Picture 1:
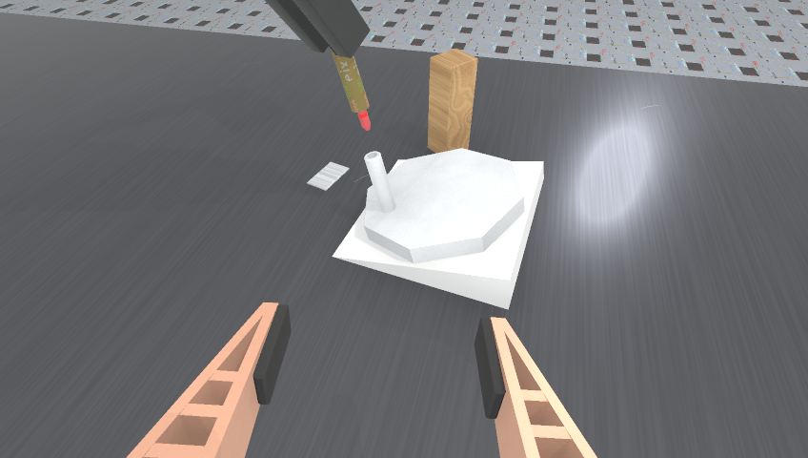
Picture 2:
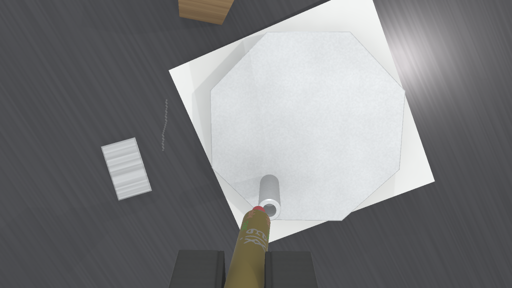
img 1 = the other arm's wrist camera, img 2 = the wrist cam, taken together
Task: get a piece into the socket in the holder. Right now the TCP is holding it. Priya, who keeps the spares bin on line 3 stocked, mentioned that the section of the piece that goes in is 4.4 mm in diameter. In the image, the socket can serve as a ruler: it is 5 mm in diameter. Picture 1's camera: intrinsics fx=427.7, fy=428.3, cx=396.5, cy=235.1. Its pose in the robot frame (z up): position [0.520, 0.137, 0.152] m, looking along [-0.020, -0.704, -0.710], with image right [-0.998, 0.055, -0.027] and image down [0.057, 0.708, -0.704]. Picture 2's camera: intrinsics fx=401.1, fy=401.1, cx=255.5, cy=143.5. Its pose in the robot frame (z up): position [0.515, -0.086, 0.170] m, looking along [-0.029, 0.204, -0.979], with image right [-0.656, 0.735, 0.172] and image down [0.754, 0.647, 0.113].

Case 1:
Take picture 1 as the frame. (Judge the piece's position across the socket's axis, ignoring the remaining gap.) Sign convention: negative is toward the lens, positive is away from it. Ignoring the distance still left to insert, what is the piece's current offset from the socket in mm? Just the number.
5.3

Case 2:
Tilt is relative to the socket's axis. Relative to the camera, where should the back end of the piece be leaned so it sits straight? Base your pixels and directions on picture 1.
Toward the camera

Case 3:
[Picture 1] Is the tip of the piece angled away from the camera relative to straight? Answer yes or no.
no

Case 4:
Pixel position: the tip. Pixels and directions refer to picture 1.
(367, 129)

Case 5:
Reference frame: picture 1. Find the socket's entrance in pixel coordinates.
(372, 155)

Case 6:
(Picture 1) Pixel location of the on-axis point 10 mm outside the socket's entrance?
(366, 137)

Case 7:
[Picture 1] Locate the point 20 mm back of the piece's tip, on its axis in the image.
(354, 89)

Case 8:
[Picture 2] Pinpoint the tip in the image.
(258, 209)

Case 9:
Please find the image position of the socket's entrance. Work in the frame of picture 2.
(269, 210)

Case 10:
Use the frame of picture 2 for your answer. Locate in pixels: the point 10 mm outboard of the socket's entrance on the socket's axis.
(269, 221)

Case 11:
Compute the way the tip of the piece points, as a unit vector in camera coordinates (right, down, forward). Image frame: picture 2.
[0.07, -0.20, 0.98]

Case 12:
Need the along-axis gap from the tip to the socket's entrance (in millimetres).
10.9

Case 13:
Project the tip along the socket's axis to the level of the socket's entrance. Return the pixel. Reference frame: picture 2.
(259, 198)

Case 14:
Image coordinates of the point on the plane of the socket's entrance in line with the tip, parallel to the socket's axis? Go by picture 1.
(373, 149)

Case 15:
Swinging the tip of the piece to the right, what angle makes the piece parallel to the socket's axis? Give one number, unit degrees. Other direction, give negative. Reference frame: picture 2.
-2

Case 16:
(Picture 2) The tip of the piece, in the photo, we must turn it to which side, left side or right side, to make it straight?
left
